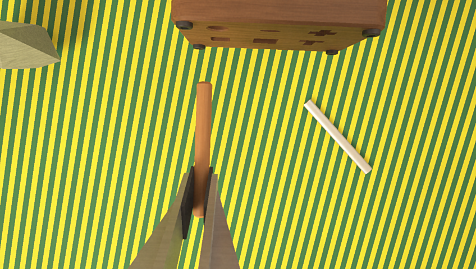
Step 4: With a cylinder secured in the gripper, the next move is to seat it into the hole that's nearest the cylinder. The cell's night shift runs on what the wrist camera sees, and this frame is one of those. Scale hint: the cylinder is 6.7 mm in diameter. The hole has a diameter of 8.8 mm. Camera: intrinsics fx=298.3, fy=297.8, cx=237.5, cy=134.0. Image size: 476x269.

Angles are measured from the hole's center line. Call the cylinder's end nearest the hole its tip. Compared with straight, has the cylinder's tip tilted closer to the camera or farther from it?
Farther from the camera.
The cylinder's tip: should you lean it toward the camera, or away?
toward
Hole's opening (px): (217, 28)
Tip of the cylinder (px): (204, 82)
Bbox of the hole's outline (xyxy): [207, 26, 228, 31]
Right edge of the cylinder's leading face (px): (210, 82)
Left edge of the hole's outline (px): (207, 28)
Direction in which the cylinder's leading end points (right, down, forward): [0.04, -1.00, -0.04]
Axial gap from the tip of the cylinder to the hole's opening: 22 mm
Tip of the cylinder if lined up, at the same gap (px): (216, 82)
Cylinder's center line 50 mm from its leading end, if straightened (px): (201, 193)
